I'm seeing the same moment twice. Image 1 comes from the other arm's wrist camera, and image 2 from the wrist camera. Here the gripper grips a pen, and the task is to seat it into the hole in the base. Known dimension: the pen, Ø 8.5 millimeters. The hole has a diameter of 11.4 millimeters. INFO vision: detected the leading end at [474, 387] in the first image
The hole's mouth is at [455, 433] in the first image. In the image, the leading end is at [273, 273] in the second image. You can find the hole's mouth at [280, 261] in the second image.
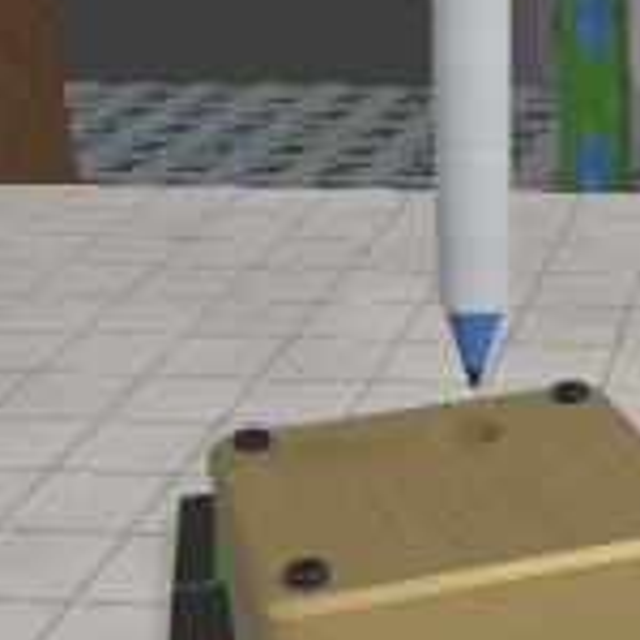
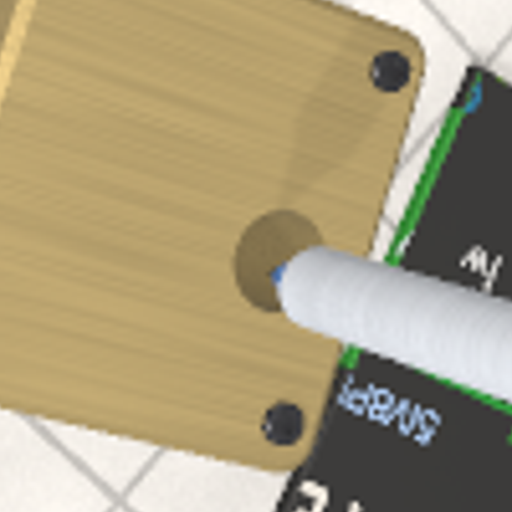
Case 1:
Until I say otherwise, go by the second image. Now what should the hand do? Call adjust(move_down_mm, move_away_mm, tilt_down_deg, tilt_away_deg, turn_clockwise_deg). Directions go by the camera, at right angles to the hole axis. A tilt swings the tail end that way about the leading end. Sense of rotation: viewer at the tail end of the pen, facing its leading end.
adjust(-1.4, 4.5, -3, 2, 0)
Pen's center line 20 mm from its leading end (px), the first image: [473, 224]
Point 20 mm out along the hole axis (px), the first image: [443, 276]
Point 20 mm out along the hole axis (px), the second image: [370, 279]
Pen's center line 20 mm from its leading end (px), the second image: [357, 300]
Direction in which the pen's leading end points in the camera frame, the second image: [-0.58, -0.04, 0.81]
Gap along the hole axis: 7.4 mm
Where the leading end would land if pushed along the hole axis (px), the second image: [242, 266]
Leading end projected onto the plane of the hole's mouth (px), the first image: [478, 444]
